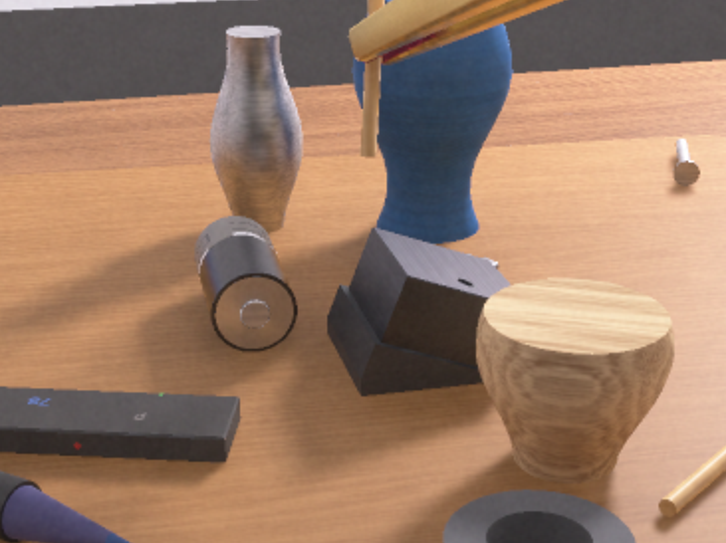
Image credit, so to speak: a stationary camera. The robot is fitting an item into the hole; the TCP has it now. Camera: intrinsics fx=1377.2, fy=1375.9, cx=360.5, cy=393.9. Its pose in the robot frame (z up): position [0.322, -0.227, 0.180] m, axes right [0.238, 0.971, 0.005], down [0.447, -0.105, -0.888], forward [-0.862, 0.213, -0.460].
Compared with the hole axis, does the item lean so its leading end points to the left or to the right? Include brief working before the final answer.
Leading end at [368, 157]
30 mm back along its center line: [373, 53]
If it were straight, that would be at [404, 60]
The difference has a component of 32.5 px to the left
At about 3.45 px/mm, that's 32.5 / 3.45 = 9.4 mm
Its back end leans asin(9.4 / 30) = 18° that way, so its leading end points to the right
Answer: right
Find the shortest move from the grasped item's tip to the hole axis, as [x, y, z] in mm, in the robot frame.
[34.3, 27.3, -10.3]
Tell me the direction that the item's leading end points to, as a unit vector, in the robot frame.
[0.28, -0.12, -0.95]
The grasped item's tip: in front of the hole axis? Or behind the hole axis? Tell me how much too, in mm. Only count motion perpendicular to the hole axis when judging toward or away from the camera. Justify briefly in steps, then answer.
Leading end at [368, 157], hole at [465, 282]
Gap along the axis ≈ 19.0 mm
Pushed straight in, it lands at [345, 215]
Its miss has a component of 17.7 px away from the viewer
Scale that way ≈ 0.85 px/mm
Offset = 17.7 / 0.85 = 20.8 mm
Answer: behind, 20.8 mm
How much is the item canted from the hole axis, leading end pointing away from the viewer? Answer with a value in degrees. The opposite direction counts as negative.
-10
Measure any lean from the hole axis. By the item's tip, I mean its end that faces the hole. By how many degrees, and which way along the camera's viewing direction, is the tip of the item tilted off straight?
10° toward the camera
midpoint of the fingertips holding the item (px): [366, 49]
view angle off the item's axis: 90°
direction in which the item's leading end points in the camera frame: [-0.05, 0.98, 0.17]
